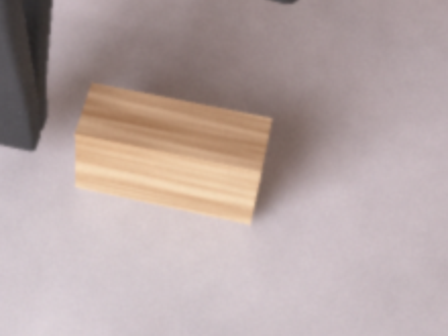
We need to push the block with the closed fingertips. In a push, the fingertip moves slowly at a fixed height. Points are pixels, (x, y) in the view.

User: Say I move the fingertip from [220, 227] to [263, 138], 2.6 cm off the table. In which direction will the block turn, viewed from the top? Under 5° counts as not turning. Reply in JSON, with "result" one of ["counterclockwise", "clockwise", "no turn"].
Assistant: {"result": "counterclockwise"}
